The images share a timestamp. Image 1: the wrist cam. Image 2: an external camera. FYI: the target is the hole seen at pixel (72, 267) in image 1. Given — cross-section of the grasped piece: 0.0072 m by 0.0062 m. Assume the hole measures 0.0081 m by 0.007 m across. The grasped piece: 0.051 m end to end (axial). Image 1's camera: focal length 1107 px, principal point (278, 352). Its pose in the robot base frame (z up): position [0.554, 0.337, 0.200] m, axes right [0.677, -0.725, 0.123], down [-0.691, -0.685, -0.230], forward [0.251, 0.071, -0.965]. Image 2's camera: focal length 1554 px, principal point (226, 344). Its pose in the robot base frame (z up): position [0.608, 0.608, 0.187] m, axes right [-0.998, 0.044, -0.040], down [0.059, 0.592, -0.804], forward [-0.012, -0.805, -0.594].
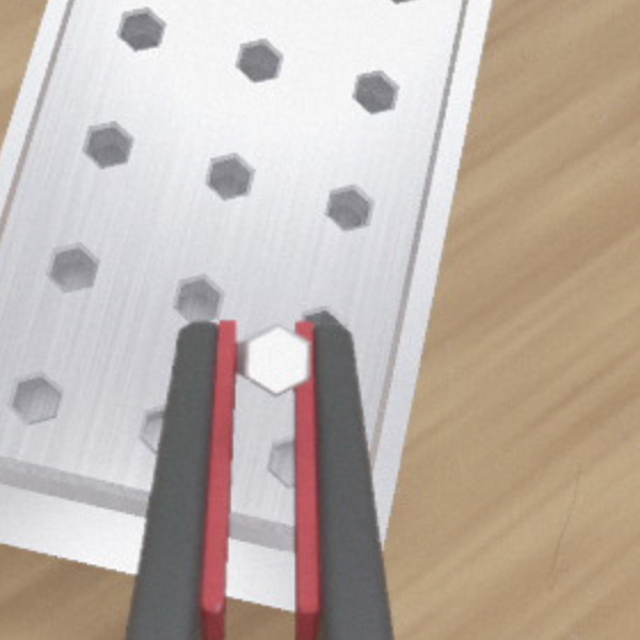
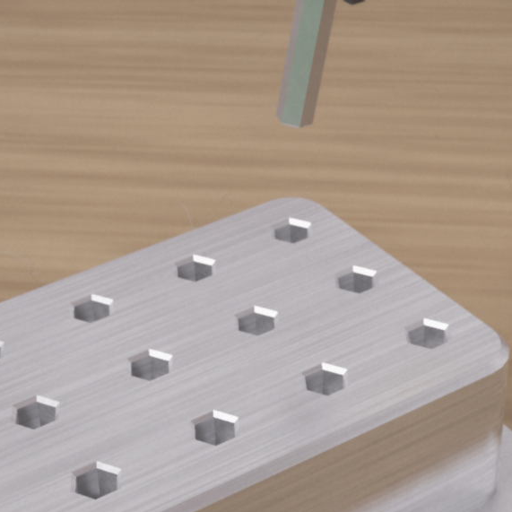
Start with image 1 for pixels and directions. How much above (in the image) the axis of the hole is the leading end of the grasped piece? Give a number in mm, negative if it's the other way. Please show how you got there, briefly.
Lower end at (252, 357), hole at (72, 267)
Gap along the axis ≈ 33.1 mm
Pushed straight in, it lands at (233, 401)
Its miss has a component of 129.1 px toward the bottom of the picture
Scale that way ≈ 5.65 px/mm
Offset = 129.1 / 5.65 = 22.8 mm
Answer: -22.8

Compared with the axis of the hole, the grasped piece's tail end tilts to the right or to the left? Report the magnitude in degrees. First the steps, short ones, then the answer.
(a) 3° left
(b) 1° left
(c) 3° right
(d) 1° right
Lower end at (252, 357)
50 mm back along its center line: (277, 360)
If it were straight, that would be at (303, 242)
The difference has a component of 24.9 px to the left
At about 10.18 px/mm, that's 24.9 / 10.18 = 2.4 mm
Its tail end leans asin(2.4 / 50) = 3° that way, so its lower end points to the right
Answer: a

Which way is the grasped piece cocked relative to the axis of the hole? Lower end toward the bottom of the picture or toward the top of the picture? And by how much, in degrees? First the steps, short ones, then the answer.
Lower end at (252, 357)
50 mm back along its center line: (277, 360)
If it were straight, that would be at (303, 242)
The difference has a component of 114.2 px toward the bottom of the picture
At about 9.88 px/mm, that's 114.2 / 9.88 = 11.6 mm
Its tail end leans asin(11.6 / 50) = 13° that way, so its lower end points toward the top of the picture
Answer: Up, 13°

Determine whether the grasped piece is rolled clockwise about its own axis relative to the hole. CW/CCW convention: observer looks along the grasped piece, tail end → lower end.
No

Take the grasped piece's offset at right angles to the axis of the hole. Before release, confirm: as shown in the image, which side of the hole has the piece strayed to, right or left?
Right
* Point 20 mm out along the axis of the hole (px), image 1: (65, 228)
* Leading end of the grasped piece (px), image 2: (293, 121)
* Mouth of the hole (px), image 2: (325, 379)
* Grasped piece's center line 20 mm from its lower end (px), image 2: (313, 18)
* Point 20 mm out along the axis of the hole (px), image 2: (324, 287)
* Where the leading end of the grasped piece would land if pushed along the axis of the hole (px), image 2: (296, 269)

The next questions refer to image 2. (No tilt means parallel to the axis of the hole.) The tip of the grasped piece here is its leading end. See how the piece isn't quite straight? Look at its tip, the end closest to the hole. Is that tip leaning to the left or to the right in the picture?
Left

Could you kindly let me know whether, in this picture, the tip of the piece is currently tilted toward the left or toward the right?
The tip is tilted toward the left.
